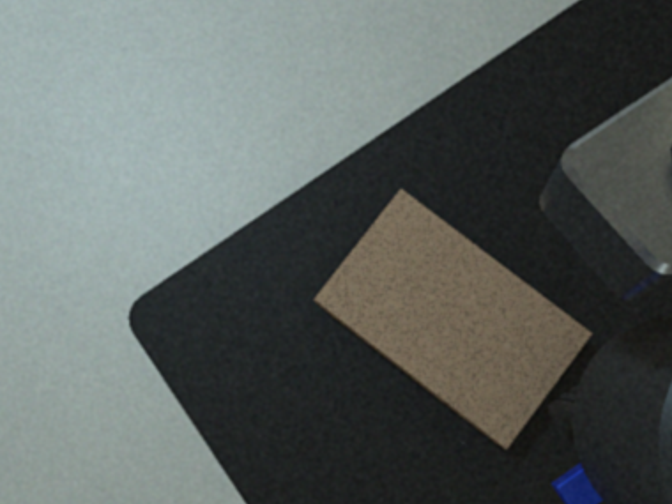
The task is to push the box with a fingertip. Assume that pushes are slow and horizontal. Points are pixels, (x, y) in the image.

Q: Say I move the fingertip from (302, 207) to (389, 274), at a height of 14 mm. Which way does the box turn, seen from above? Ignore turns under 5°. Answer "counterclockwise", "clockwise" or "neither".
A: neither

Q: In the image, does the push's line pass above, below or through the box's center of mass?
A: Through it

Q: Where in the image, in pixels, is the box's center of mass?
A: (448, 317)
